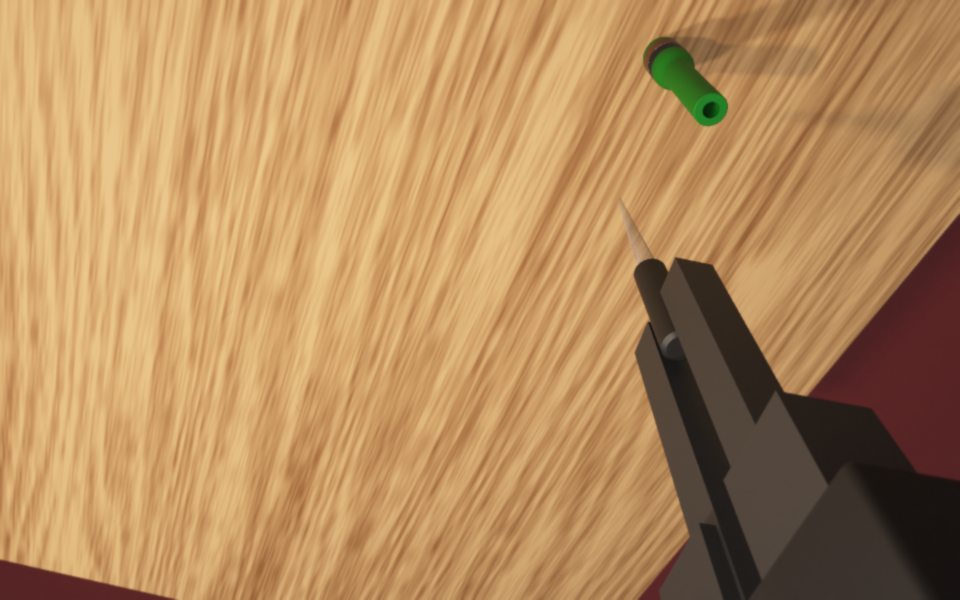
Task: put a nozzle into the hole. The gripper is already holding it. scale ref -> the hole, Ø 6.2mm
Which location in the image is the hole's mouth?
(711, 110)
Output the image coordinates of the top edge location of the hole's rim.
(712, 101)
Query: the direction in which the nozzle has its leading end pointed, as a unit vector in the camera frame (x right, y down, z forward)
[0.00, -0.53, 0.85]
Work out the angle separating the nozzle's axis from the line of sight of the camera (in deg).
26
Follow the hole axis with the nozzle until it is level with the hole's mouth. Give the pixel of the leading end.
(604, 162)
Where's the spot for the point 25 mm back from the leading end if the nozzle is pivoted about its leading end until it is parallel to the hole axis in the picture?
(632, 231)
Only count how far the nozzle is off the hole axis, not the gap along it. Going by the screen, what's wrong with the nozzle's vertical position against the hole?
It's low
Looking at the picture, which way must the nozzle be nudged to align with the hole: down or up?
Up
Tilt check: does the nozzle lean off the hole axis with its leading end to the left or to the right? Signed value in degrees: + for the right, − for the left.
0
